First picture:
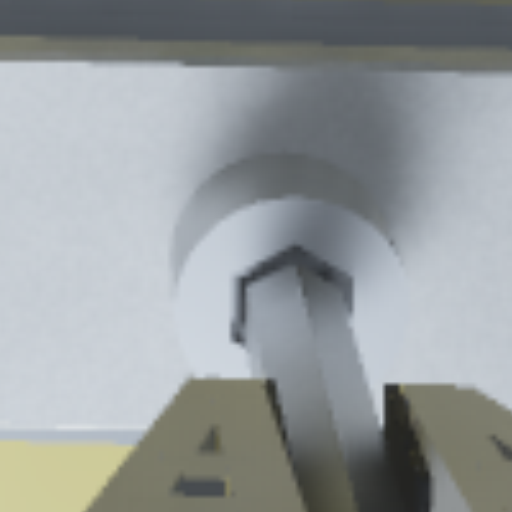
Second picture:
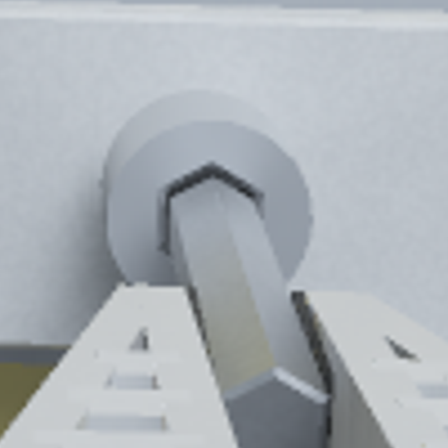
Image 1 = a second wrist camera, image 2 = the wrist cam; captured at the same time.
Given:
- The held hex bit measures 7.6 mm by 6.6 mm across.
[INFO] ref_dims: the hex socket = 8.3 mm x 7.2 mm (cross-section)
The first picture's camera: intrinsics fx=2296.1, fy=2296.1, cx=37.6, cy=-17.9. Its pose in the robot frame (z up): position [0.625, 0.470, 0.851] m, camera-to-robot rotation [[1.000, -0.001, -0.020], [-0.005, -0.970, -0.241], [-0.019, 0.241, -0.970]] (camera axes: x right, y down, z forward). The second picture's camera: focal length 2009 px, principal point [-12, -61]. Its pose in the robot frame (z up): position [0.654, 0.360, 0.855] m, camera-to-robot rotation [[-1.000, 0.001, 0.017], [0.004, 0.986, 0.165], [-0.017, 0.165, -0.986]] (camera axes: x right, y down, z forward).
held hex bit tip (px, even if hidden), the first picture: [291, 310]
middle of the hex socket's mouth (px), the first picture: [292, 309]
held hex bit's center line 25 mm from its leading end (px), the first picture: [328, 469]
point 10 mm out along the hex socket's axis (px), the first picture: [305, 366]
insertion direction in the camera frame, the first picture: [0.02, -0.24, 0.97]
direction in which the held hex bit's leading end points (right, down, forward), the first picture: [0.02, -0.24, 0.97]
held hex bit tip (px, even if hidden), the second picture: [210, 220]
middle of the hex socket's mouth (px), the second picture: [209, 220]
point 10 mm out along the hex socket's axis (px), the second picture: [221, 260]
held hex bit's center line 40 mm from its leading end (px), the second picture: [271, 420]
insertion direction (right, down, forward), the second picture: [0.02, -0.16, 0.99]
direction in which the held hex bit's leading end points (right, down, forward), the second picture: [0.02, -0.16, 0.99]
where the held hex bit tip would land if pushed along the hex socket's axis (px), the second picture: [210, 219]
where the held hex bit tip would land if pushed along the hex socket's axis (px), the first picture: [291, 309]
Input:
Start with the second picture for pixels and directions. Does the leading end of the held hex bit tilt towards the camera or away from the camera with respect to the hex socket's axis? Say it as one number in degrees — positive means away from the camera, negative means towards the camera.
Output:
0.0
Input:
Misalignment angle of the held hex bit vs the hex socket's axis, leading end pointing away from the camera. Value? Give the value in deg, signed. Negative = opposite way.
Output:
0.0
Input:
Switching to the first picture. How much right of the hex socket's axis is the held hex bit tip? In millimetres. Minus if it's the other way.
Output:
-0.1
